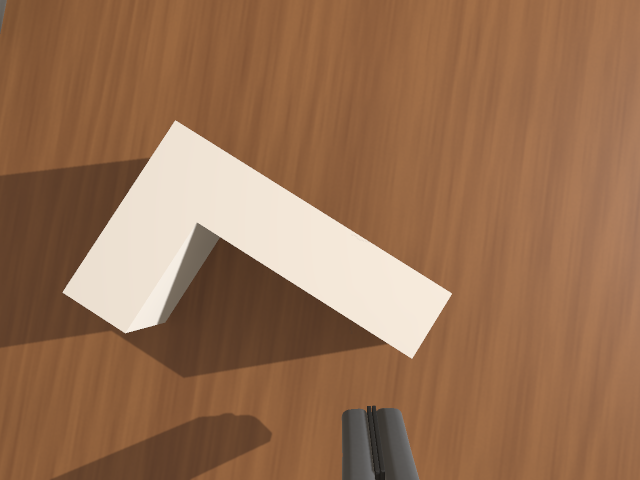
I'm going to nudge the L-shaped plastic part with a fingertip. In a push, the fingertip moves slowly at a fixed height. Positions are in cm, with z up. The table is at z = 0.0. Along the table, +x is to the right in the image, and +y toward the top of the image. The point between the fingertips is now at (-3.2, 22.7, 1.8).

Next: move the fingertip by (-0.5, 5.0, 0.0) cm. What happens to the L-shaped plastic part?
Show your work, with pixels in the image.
The push goes from (371, 420) to (348, 209).
In the image, it goes mostly up.
The center of mass is at (254, 247).
The push's line passes right of the center of mass.
Pushing up, right of the center of mass, turns it counterclockwise.
Answer: It slides, and turns counterclockwise by about 35° (seen from above).

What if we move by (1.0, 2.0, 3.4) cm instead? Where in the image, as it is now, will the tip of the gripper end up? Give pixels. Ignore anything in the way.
(441, 355)
